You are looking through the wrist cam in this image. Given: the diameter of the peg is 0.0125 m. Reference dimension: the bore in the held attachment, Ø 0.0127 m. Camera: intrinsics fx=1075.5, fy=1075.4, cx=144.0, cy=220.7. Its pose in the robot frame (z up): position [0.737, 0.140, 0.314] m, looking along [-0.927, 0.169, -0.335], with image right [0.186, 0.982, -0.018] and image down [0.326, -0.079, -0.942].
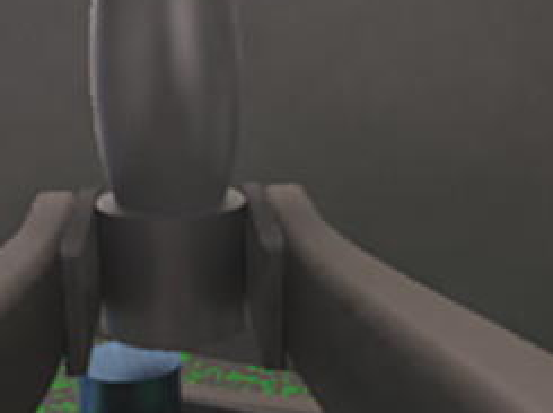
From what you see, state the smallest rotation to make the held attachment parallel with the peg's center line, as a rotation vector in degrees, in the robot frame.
[0, 0, 0]
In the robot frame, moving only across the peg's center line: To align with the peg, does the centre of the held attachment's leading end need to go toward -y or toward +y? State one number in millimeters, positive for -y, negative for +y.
5.5
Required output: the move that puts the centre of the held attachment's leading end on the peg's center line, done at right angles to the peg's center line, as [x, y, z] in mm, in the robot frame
[-1.0, -5.5, -0.1]
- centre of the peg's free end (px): x=128, y=360
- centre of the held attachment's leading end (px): x=174, y=325
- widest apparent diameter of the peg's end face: 105 px
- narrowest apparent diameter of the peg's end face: 40 px
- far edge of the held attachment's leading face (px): x=172, y=301
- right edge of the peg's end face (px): x=180, y=358
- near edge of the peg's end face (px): x=127, y=381
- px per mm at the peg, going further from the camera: 3.3
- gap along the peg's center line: 4.2 mm
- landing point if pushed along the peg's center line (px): x=175, y=358
